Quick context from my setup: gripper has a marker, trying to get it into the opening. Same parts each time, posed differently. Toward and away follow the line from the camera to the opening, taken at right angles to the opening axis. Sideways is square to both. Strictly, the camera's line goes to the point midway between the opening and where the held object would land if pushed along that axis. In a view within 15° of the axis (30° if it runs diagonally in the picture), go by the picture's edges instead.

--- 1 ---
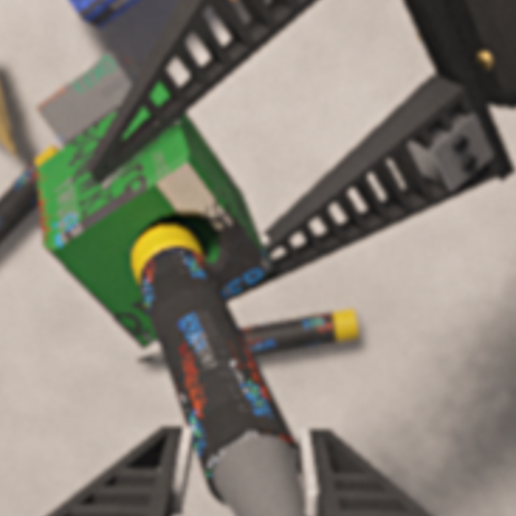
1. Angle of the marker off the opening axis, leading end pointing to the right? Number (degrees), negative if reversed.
-4.1
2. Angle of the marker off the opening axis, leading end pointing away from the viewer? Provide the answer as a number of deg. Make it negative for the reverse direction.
+8.6
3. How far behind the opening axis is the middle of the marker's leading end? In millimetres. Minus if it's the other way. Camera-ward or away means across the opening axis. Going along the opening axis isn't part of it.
-0.9
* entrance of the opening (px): (182,251)
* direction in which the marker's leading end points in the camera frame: [-0.25, -0.54, 0.80]
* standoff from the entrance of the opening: 1.7 mm

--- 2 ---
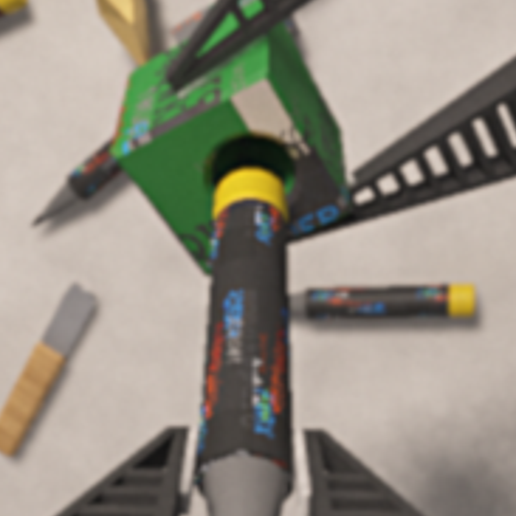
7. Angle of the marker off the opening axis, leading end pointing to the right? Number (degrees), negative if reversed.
0.0
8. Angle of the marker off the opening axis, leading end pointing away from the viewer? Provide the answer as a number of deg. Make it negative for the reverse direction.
0.0
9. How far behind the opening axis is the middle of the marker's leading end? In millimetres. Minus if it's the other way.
+5.5
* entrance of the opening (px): (253,176)
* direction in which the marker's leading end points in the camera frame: [0.01, -0.72, 0.70]
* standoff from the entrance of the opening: 1.8 mm

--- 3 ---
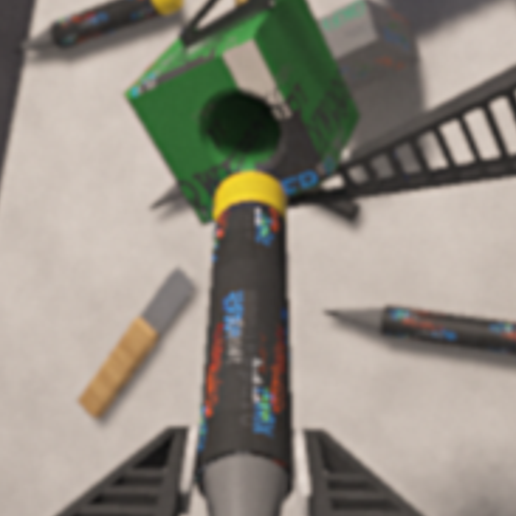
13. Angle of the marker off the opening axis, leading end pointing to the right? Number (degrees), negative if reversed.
-15.2
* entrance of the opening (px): (242,132)
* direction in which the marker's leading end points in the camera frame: [0.01, -0.71, 0.70]
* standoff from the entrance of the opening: 27.4 mm

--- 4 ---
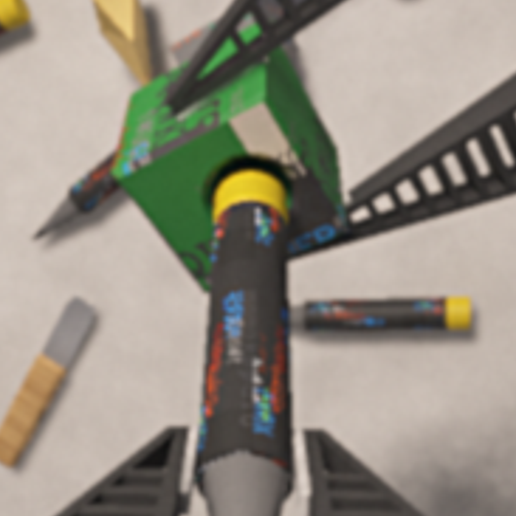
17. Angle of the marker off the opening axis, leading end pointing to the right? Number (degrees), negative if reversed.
0.0
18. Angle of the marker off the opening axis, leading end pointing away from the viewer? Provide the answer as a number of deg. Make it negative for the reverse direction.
0.0
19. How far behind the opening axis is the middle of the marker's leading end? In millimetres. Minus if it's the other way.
0.0
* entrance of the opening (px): (251,196)
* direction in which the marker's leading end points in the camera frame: [0.01, -0.71, 0.70]
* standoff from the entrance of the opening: 2.3 mm

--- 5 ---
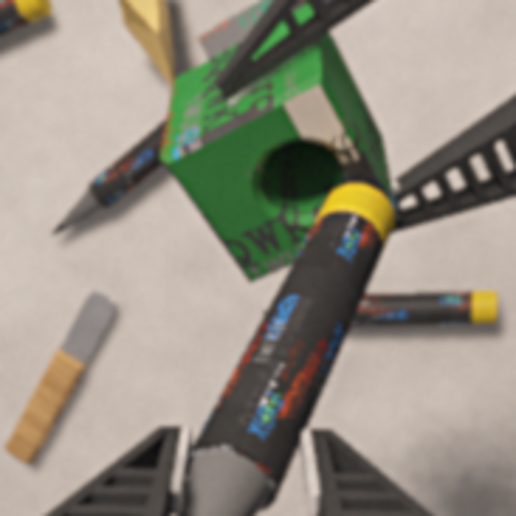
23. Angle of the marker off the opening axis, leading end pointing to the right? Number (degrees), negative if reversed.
+19.0
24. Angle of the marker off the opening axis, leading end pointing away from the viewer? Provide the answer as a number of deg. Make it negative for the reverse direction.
+3.4
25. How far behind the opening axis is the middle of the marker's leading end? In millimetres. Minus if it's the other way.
+7.6
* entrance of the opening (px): (302,182)
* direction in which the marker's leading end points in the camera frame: [0.34, -0.66, 0.67]
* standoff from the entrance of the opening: 5.6 mm
